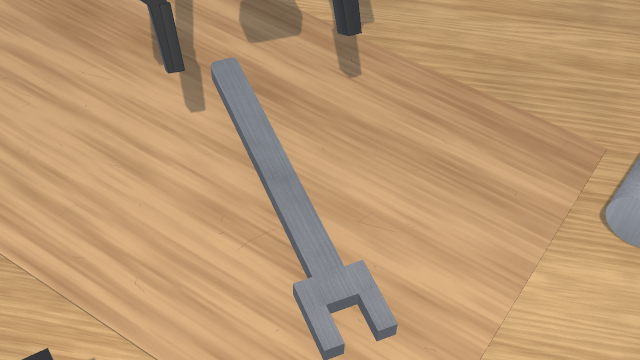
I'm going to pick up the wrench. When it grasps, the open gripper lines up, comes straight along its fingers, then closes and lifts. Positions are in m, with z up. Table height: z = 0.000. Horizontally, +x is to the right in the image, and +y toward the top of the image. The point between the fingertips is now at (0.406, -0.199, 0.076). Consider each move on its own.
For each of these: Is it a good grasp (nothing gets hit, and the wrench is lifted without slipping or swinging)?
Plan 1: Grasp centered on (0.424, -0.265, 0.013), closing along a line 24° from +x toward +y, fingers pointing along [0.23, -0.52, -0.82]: Yes.
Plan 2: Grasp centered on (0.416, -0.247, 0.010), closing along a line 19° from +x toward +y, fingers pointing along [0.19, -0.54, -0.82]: Yes.
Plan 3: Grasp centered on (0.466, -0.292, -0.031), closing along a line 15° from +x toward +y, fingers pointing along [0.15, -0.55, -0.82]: No.
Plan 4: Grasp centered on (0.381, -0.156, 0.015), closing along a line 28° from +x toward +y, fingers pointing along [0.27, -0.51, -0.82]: No.
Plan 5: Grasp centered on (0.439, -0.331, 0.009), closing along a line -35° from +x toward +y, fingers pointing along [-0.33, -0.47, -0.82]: No.
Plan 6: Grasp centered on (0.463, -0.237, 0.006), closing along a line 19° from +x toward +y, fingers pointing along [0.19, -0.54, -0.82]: No.
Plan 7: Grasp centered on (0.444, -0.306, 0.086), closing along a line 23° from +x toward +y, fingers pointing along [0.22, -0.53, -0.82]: No.
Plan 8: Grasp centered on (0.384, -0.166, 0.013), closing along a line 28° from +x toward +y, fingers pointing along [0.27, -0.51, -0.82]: No.
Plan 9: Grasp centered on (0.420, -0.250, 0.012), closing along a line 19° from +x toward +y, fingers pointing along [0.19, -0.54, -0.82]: Yes.
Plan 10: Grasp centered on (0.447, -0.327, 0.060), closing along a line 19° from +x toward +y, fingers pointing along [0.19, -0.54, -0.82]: No.
